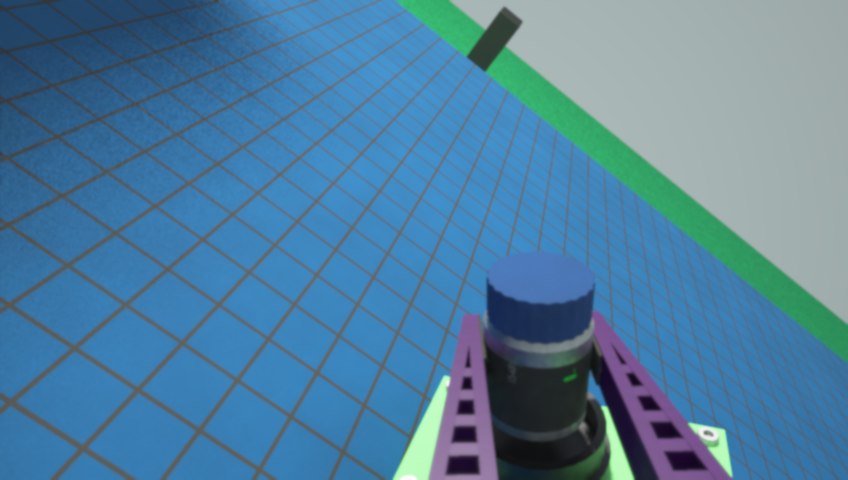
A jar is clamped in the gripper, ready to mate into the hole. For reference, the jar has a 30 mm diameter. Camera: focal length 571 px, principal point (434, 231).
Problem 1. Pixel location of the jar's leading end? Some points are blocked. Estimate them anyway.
(533, 408)
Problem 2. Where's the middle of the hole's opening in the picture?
(534, 414)
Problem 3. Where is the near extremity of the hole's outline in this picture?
(532, 461)
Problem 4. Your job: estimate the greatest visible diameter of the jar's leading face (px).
88 px
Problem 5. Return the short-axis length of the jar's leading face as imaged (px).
60 px
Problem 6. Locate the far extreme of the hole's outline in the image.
(536, 375)
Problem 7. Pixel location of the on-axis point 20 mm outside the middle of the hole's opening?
(537, 359)
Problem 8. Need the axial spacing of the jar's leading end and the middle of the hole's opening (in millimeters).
0.1 mm
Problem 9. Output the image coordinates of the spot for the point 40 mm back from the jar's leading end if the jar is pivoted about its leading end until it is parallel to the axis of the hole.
(539, 293)
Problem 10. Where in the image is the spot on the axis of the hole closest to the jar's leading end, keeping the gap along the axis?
(534, 414)
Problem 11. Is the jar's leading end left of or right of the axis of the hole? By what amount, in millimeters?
left, 0.4 mm
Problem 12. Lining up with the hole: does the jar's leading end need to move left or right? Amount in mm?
right, 0.4 mm
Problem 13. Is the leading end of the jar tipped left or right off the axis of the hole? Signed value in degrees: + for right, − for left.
0
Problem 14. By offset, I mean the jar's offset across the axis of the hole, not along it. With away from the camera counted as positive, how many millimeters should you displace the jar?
-2.2 mm
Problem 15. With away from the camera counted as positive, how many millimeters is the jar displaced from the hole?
2.2 mm
